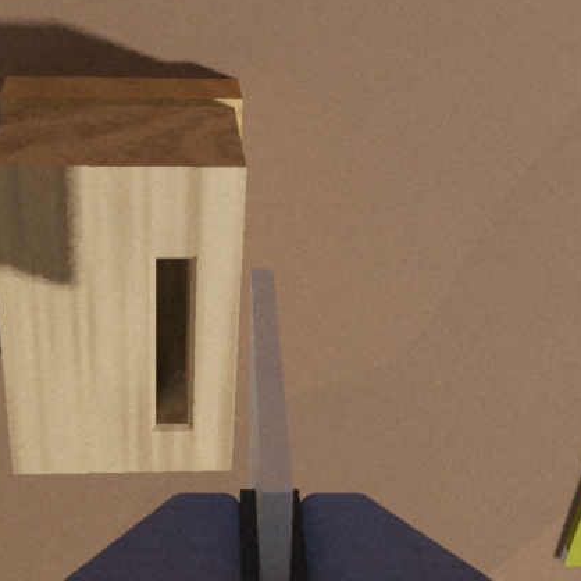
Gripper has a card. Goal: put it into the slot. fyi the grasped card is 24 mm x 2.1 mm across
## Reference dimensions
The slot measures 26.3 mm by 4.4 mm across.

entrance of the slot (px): (172, 348)
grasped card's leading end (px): (260, 374)
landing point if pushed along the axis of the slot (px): (240, 255)
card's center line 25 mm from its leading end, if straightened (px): (291, 567)
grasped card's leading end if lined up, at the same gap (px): (176, 479)
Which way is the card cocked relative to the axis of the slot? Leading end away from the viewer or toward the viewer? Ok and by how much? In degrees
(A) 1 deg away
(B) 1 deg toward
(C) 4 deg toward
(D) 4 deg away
D
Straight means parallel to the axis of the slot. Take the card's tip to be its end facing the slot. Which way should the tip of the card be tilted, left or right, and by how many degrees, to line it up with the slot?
Left, 4 degrees
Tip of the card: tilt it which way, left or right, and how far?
4° to the left
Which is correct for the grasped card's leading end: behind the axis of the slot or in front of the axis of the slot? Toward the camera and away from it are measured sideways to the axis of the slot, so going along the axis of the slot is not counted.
in front
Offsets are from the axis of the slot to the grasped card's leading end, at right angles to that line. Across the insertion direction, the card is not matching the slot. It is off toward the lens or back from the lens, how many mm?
Toward the lens, 13.0 mm.
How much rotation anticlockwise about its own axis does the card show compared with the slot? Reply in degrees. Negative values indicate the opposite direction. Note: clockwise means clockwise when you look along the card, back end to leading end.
2
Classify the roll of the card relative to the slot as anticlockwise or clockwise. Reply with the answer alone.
anticlockwise
